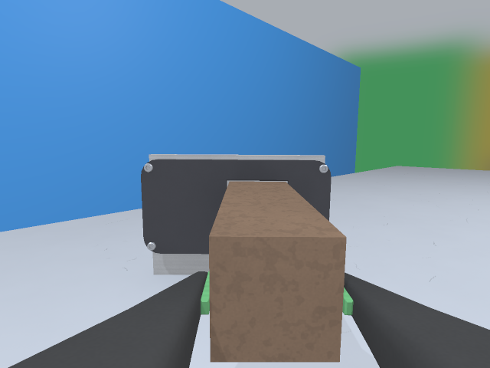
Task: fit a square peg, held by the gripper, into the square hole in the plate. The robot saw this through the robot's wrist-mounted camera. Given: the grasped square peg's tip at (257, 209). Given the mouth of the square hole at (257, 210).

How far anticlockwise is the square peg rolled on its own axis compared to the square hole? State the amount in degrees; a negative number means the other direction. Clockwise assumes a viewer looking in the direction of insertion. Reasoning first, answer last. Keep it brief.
Across its tip, its midline runs from (229, 208) to (284, 209)
Matched to the square hole, that would run from (229, 208) to (284, 209)
So it's rolled about 0°
So: 0
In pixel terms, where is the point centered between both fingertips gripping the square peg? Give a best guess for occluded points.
(270, 277)
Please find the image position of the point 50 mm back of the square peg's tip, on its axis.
(261, 231)
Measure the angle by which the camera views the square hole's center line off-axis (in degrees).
13°
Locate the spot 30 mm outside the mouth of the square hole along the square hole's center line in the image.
(259, 222)
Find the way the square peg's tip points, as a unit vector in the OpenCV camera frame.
[-0.01, -0.14, 0.99]
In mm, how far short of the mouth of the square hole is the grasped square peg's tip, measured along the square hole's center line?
Hard to tell from nearly end-on: about 0 to 11 mm. A side view would help.
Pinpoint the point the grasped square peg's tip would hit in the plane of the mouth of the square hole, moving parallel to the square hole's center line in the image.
(257, 208)
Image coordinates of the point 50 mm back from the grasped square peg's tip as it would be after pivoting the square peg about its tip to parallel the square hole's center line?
(261, 231)
